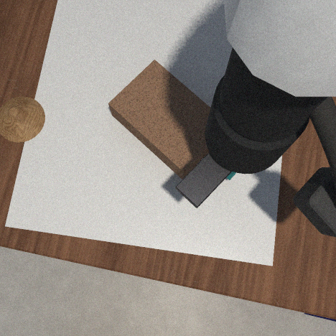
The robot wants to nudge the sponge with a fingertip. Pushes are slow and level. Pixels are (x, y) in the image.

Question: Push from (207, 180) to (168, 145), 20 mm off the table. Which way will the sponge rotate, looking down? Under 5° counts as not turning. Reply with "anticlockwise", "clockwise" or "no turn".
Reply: clockwise
